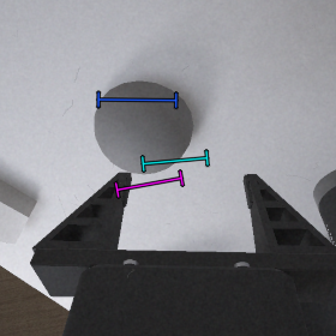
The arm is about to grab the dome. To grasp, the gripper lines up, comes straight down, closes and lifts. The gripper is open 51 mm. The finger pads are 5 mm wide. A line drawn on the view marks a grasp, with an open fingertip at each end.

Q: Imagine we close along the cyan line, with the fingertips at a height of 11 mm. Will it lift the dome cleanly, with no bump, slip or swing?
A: No
